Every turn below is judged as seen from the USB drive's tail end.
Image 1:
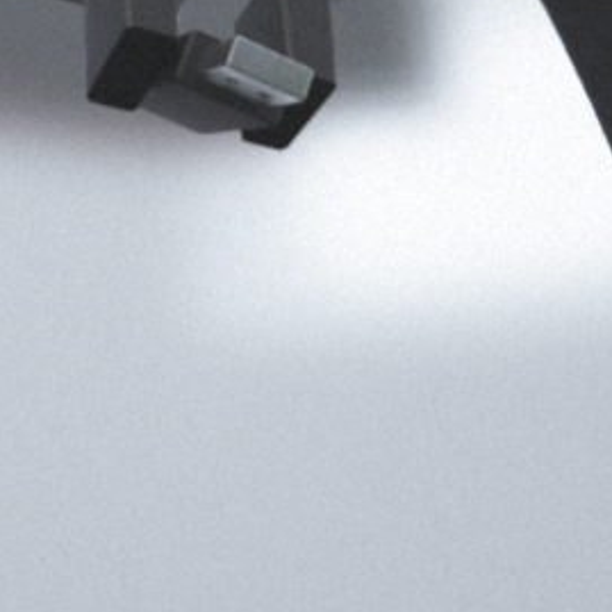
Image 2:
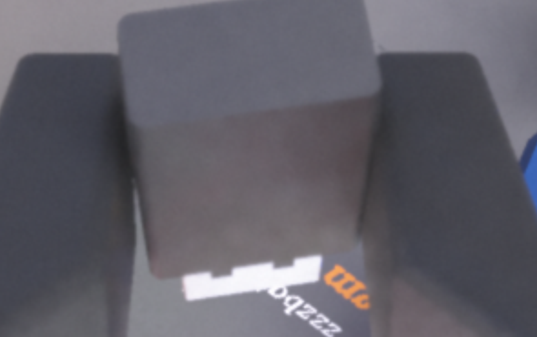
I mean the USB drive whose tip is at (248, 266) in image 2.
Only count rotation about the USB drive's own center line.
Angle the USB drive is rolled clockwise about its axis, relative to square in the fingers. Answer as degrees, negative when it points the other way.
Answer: -9

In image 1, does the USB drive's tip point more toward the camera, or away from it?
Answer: toward

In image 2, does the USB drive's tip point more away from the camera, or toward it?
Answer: away

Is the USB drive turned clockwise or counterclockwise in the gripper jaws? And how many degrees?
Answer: counterclockwise, 9°
